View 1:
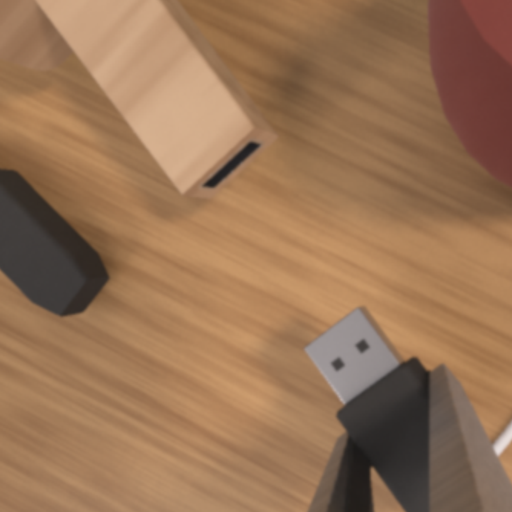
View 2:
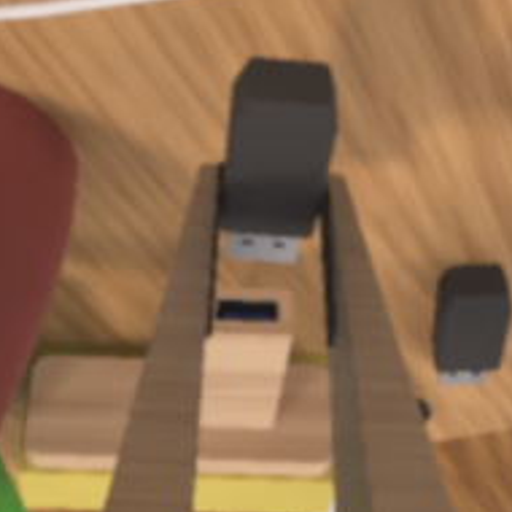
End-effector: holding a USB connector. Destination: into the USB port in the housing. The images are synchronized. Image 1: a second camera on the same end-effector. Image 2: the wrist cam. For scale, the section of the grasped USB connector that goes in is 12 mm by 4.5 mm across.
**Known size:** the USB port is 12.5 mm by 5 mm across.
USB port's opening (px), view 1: (231, 165)
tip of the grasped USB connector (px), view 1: (333, 326)
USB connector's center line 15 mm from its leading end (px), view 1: (385, 397)
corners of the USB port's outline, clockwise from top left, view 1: (200, 186), (250, 140), (262, 144), (214, 188)
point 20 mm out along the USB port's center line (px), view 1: (298, 254)
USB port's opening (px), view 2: (247, 310)
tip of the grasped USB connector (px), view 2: (260, 250)
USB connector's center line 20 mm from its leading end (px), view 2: (271, 182)
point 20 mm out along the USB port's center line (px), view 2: (255, 255)
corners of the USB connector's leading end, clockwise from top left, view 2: (226, 236), (295, 241), (295, 264), (225, 258)
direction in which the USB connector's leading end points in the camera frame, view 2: [-0.07, 0.59, 0.80]
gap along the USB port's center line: 34.8 mm
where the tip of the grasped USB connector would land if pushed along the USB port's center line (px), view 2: (246, 349)
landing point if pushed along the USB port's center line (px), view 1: (208, 159)
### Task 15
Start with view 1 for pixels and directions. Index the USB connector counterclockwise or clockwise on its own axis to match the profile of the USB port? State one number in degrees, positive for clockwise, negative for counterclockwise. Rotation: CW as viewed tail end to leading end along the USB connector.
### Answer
-3
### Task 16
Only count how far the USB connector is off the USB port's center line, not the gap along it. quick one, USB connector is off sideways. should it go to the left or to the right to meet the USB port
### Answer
to the right
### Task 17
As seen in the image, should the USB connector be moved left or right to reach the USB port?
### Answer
Right
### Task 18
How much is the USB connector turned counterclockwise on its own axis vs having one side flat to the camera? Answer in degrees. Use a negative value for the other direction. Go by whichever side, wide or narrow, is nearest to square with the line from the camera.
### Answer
17
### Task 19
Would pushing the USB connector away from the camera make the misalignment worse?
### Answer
No
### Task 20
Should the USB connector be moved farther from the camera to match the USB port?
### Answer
Yes
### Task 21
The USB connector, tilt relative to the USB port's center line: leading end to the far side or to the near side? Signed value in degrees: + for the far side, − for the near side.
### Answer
2
